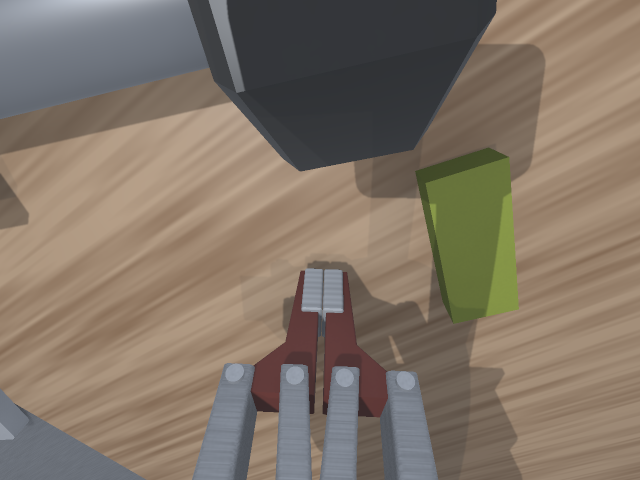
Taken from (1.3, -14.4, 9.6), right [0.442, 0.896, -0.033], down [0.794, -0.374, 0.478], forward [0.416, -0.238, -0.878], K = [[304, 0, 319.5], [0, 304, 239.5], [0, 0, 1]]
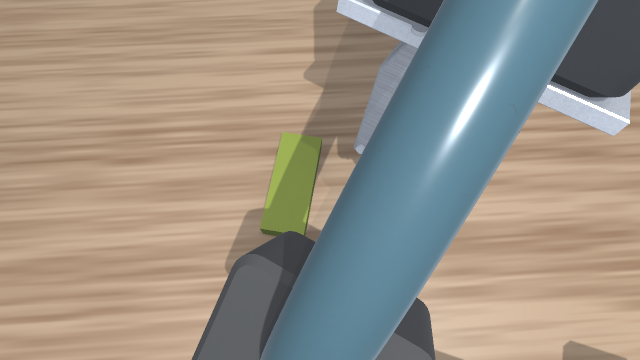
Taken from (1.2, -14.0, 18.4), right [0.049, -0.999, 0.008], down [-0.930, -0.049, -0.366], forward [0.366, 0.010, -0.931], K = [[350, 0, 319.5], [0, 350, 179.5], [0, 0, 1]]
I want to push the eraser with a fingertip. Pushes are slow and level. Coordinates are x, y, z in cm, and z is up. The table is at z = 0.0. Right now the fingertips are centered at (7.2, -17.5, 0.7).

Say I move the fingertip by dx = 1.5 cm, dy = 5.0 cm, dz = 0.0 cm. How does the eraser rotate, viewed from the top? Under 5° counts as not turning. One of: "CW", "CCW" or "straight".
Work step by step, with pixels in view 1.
The push goes from (323, 283) to (473, 266).
In view 1, it goes mostly right.
The center of mass is at (469, 243).
The push's line passes below the center of mass.
Pushing right, below the center of mass, turns it counterclockwise.
Answer: CCW
